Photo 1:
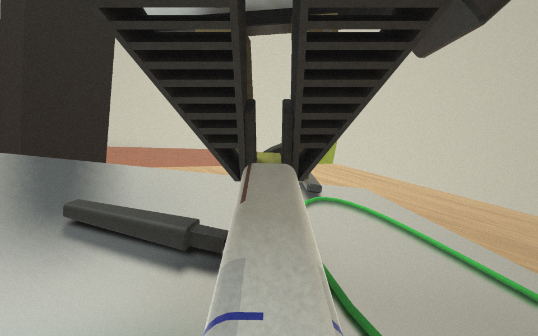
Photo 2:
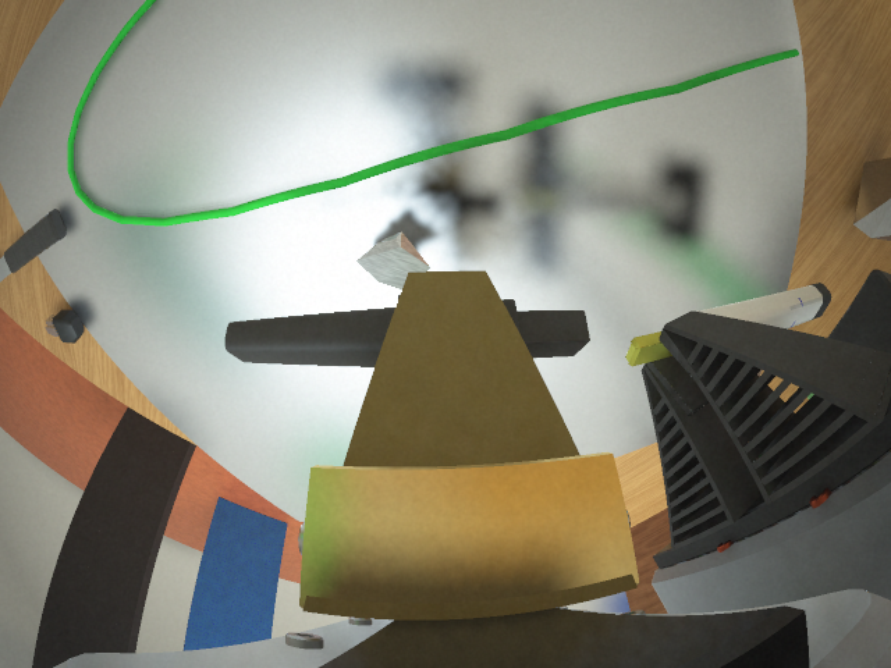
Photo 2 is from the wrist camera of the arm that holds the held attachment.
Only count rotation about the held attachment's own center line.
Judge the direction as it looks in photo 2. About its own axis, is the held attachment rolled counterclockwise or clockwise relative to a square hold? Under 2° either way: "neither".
clockwise

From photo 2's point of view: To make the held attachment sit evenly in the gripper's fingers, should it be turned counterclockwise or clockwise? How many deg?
counterclockwise, 18.3°

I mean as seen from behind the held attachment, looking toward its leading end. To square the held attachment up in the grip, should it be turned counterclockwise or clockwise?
counterclockwise

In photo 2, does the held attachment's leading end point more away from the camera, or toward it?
away

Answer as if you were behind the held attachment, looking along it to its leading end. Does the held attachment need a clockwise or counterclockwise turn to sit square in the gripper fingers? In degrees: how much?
counterclockwise, 18.3°
